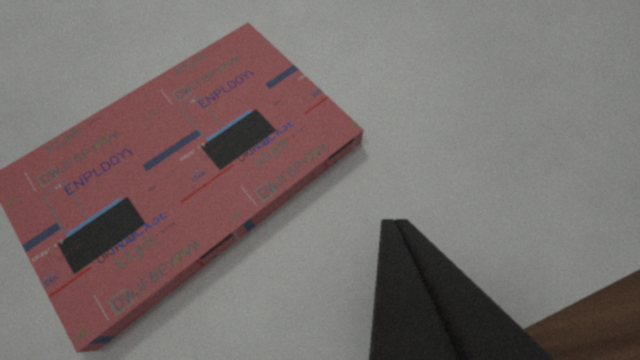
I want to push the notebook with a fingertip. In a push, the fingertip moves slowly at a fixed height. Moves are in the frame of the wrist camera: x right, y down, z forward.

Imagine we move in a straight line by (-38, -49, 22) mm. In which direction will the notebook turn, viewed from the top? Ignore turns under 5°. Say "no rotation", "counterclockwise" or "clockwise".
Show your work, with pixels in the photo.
The push goes from (393, 225) to (297, 107).
In the photo, it goes mostly up.
The center of mass is at (185, 159).
The push's line passes right of the center of mass.
Pushing up, right of the center of mass, turns it counterclockwise.
Answer: counterclockwise
